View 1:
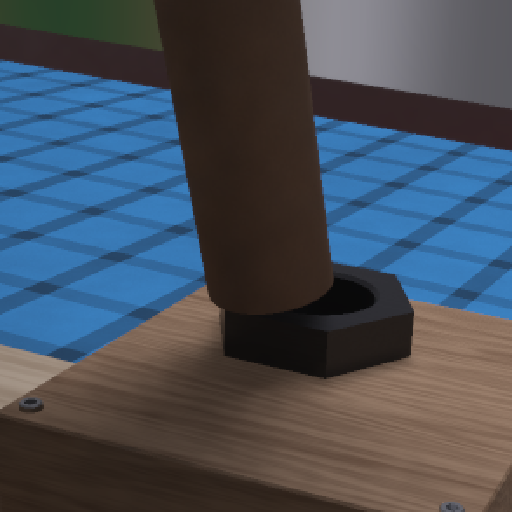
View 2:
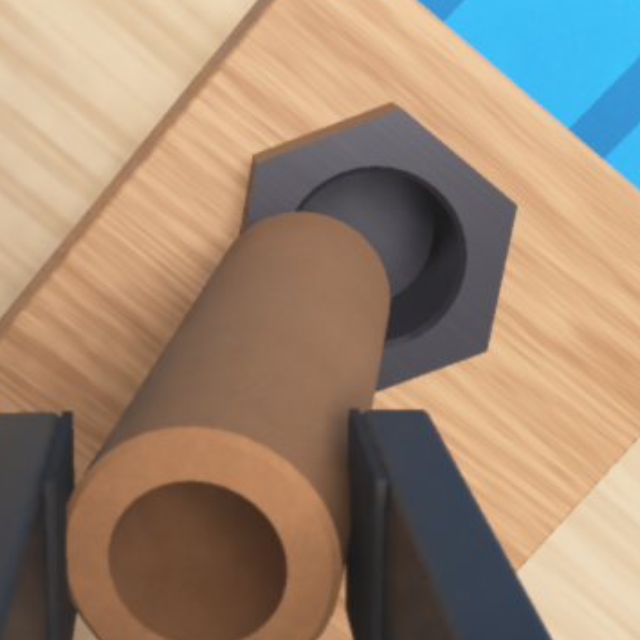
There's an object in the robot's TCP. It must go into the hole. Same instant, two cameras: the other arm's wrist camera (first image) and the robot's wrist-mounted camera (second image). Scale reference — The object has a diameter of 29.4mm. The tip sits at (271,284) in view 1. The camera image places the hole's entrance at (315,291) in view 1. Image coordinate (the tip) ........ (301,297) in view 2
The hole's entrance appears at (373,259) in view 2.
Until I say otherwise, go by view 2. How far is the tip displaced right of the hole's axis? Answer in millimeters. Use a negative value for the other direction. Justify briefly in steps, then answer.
Tip at (301,297), hole at (373,259)
Gap along the axis ≈ 4.2 mm
Pushed straight in, it lands at (299,292)
Its miss has a component of 73.5 px left
Scale that way ≈ 5.89 px/mm
Offset = 73.5 / 5.89 = 12.5 mm
Answer: -12.5
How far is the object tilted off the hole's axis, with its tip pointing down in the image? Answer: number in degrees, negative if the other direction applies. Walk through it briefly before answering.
Tip at (301,297)
50 mm back along its center line: (261,400)
If it were straight, that would be at (331,381)
The difference has a component of 21.0 px down in the image
At about 7.2 px/mm, that's 21.0 / 7.2 = 2.9 mm
Its rear end leans asin(2.9 / 50) = 3° that way, so its tip points up in the image
Answer: -3
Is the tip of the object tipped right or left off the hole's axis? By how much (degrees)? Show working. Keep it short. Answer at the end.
Tip at (301,297)
50 mm back along its center line: (261,400)
If it were straight, that would be at (331,381)
The difference has a component of 69.4 px left
At about 7.48 px/mm, that's 69.4 / 7.48 = 9.3 mm
Its rear end leans asin(9.3 / 50) = 11° that way, so its tip points right
Answer: Right, 11°
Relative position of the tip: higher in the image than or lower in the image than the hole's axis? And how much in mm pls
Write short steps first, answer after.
Tip at (301,297), hole at (373,259)
Gap along the axis ≈ 4.2 mm
Pushed straight in, it lands at (299,292)
Its miss has a component of 32.7 px down in the image
Scale that way ≈ 5.78 px/mm
Offset = 32.7 / 5.78 = 5.7 mm
Answer: Lower, 5.7 mm
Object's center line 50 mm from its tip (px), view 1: (238,70)
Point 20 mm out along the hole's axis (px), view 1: (319,211)
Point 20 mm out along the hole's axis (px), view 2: (390,284)
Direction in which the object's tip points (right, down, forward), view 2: [0.16, -0.27, 0.95]
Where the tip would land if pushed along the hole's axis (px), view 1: (270,301)
